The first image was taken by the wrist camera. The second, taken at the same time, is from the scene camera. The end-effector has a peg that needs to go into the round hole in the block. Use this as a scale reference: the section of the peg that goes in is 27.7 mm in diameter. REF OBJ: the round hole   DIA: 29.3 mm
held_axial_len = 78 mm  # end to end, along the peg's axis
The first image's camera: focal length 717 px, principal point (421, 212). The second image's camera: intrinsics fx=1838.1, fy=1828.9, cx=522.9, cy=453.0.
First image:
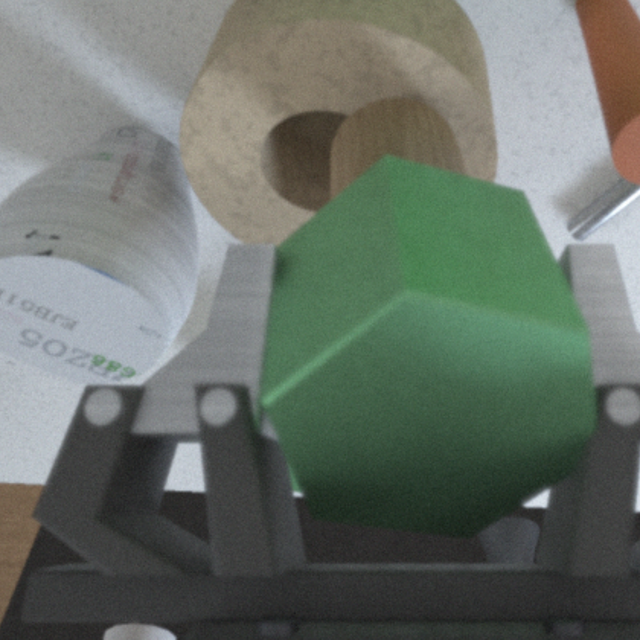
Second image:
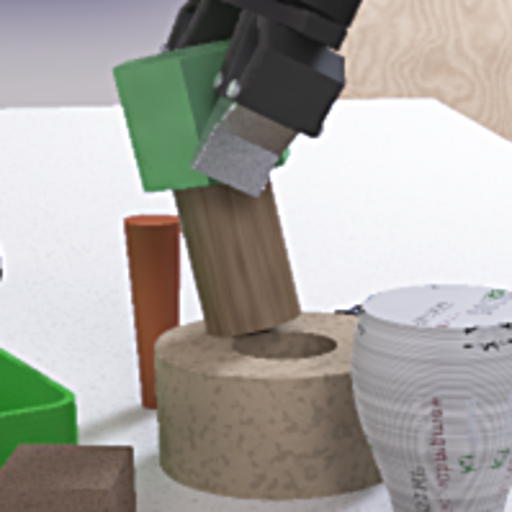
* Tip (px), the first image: (394, 157)
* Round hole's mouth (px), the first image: (325, 165)
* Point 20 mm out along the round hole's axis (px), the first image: (315, 225)
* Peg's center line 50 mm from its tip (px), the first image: (419, 298)
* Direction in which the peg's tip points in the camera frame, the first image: [-0.11, -0.51, 0.85]
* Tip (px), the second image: (254, 322)
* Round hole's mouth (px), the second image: (285, 345)
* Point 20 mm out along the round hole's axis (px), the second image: (283, 275)
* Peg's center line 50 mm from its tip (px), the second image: (213, 149)
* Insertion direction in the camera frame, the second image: [-0.02, 0.94, 0.33]
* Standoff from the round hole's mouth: 3.0 mm
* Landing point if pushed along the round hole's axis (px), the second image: (254, 332)
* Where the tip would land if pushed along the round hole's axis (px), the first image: (395, 149)

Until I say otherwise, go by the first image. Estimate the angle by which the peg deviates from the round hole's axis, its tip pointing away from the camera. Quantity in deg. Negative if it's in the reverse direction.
+11

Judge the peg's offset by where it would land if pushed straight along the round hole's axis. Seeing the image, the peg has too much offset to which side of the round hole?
The right

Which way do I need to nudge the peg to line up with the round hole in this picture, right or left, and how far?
Left, 15.0 mm

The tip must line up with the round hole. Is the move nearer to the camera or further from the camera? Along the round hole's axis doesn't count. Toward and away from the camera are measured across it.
Further

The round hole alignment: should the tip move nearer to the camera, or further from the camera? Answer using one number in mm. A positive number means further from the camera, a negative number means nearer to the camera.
+6.6
